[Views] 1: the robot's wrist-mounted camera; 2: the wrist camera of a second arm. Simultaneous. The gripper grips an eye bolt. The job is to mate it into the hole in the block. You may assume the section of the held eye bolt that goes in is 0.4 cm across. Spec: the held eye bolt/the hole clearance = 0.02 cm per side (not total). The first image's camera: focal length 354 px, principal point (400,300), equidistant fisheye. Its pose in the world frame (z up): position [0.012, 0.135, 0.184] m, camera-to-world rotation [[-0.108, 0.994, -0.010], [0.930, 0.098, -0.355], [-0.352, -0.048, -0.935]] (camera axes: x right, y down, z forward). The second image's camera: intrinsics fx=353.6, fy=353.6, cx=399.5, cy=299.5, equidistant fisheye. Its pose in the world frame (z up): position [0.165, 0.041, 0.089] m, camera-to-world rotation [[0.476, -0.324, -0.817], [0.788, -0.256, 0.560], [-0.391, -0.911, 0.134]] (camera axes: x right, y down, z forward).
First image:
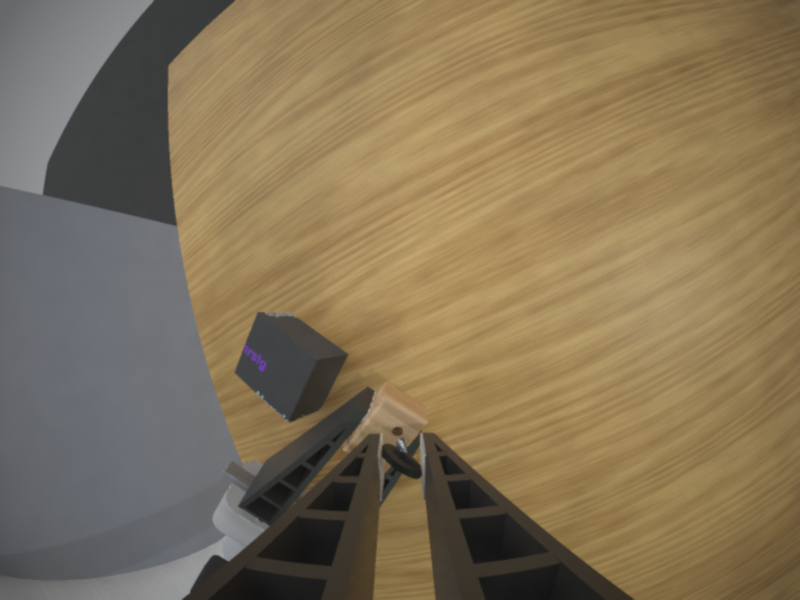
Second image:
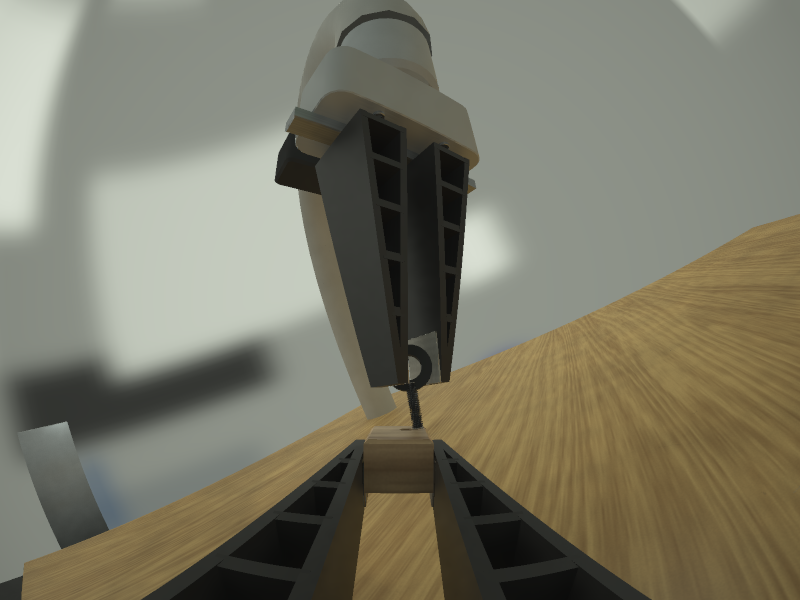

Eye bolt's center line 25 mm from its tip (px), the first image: (401,464)
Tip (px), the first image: (401,443)
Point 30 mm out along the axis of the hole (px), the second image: (406,341)
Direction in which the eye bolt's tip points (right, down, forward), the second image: [0.15, 0.90, -0.40]

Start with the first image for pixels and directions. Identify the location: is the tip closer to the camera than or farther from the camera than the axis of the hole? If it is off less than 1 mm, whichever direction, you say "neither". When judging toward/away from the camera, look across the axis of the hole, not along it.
Farther

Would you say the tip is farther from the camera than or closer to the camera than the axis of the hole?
Farther

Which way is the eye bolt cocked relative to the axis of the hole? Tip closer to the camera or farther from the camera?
Farther

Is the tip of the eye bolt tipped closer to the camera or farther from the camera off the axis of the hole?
Farther
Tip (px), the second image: (418,428)
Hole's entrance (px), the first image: (397,432)
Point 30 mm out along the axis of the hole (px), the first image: (397,478)
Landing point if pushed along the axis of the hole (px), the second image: (418,430)
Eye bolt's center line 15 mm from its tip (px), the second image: (410,385)
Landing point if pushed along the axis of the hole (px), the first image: (401,442)
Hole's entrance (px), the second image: (406,429)
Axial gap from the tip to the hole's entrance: 0.6 mm

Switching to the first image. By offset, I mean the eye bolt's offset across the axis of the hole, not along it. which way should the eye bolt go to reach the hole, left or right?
left

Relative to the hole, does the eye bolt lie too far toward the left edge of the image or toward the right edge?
It lies too far toward the right edge.

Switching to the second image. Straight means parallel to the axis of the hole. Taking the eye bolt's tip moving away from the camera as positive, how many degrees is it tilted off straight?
-11°

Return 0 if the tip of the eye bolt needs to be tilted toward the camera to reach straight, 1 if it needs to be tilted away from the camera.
1

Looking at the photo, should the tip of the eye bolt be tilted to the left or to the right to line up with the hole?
To the left.
